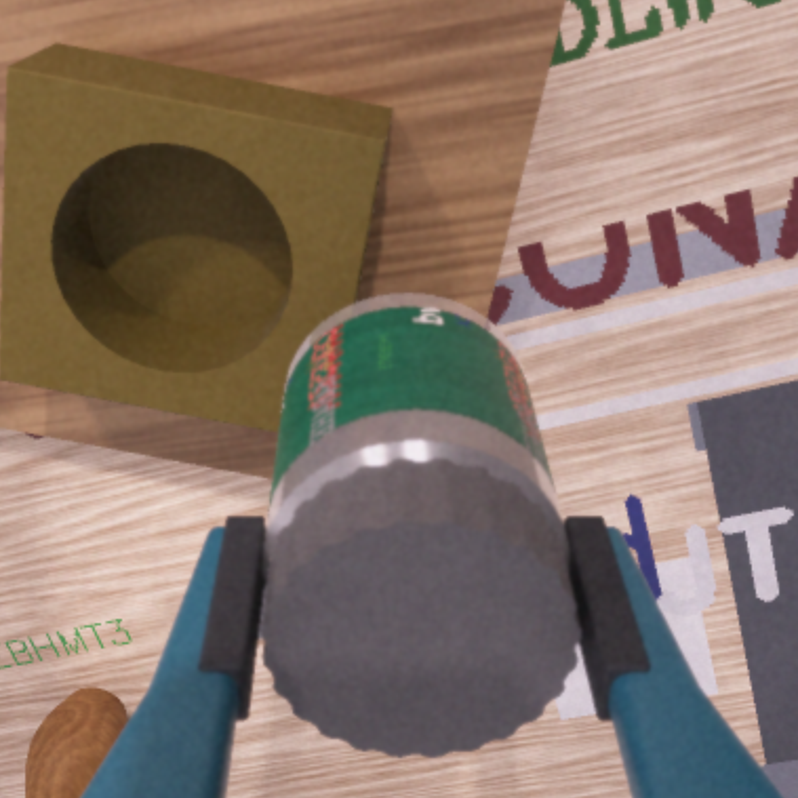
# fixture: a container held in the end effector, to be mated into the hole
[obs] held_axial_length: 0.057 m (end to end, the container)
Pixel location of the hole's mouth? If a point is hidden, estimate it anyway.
(171, 263)
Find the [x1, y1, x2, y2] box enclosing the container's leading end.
[297, 299, 512, 483]
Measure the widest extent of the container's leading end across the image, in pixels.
215
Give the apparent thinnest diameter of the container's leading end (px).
183
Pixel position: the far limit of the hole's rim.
(143, 366)
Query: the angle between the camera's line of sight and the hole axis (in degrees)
25
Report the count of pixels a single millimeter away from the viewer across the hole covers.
5.5
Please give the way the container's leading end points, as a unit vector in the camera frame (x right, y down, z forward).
[0.00, -0.48, 0.88]
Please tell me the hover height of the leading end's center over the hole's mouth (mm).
10.1
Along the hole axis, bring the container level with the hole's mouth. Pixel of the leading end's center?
(407, 368)
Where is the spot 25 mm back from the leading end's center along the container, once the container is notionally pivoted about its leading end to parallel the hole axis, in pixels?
(398, 477)
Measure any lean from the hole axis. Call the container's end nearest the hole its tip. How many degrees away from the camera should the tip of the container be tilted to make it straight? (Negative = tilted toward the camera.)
2°
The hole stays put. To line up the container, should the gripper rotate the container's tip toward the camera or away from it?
Rotate the tip 2° away from the camera.
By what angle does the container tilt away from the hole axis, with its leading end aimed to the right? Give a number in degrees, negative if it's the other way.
-5
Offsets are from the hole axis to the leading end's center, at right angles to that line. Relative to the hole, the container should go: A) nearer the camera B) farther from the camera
A
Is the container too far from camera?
Yes
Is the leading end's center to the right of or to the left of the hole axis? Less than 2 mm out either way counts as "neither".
right
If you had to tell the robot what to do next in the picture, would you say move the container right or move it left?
I'd say move it left.
